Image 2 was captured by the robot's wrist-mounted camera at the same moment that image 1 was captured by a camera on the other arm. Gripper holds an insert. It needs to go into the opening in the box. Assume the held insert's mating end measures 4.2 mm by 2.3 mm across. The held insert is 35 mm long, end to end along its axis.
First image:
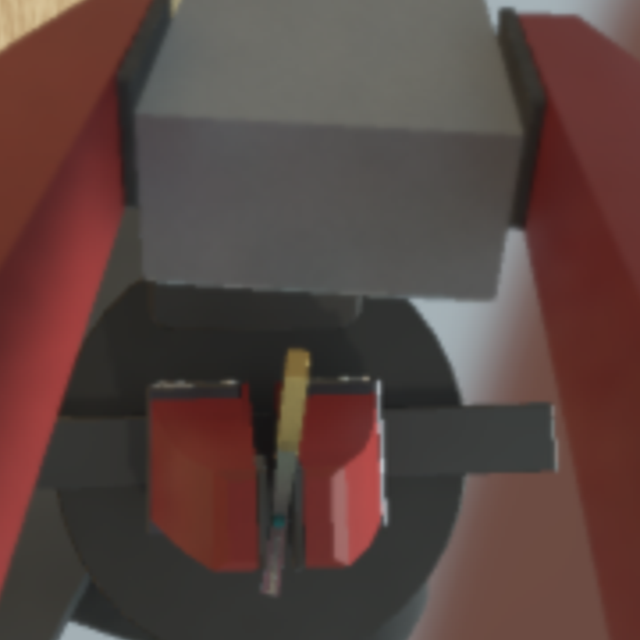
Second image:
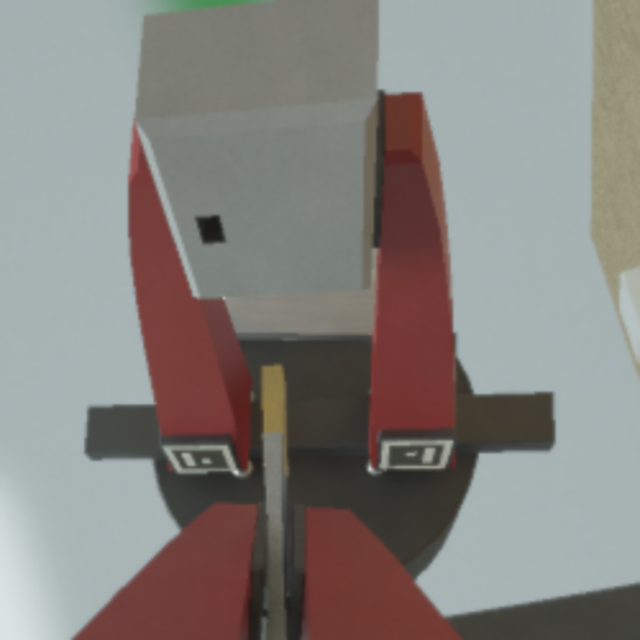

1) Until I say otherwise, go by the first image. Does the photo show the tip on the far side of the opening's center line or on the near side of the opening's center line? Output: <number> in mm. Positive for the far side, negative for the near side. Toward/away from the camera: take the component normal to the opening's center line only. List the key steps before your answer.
Tip at [297, 363], opening at [409, 199]
Gap along the axis ≈ 23.2 mm
Pushed straight in, it lands at [305, 176]
Its miss has a component of 15.0 px to the far side
Scale that way ≈ 5.84 px/mm
Offset = 15.0 / 5.84 = 2.6 mm
Answer: 2.6
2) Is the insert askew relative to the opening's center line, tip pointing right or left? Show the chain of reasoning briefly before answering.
Tip at [297, 363]
30 mm back along its center line: [275, 544]
If it were straight, that would be at [289, 552]
The difference has a component of 14.3 px left
At about 8.32 px/mm, that's 14.3 / 8.32 = 1.7 mm
Its rear end leans asin(1.7 / 30) = 3° that way, so its tip points right
Answer: right
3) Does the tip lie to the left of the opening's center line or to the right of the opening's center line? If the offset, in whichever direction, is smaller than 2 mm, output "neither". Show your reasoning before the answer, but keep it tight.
Tip at [297, 363], opening at [409, 199]
Gap along the axis ≈ 23.2 mm
Pushed straight in, it lands at [305, 176]
Its miss has a component of 105.1 px left
Scale that way ≈ 10.89 px/mm
Offset = 105.1 / 10.89 = 9.7 mm
Answer: left
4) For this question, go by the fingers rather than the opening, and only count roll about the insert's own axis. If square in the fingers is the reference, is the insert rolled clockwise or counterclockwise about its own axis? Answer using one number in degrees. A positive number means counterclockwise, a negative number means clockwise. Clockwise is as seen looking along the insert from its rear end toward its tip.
7
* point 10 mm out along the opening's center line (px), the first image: [400, 287]
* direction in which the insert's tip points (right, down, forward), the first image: [0.08, -0.84, -0.53]
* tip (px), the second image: [274, 374]
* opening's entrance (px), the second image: [211, 230]
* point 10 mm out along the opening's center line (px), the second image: [207, 296]
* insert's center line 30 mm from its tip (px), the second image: [278, 615]
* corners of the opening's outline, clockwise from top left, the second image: [196, 217], [218, 216], [224, 242], [203, 243]
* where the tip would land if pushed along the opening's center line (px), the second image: [280, 209]
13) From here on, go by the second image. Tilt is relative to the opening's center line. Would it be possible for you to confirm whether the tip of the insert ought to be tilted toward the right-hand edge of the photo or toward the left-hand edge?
It ought to be tilted toward the right-hand edge.
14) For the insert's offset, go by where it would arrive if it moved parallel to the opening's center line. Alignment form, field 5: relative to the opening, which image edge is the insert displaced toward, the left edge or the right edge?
Right edge
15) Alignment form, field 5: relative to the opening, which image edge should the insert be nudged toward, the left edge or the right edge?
Left edge
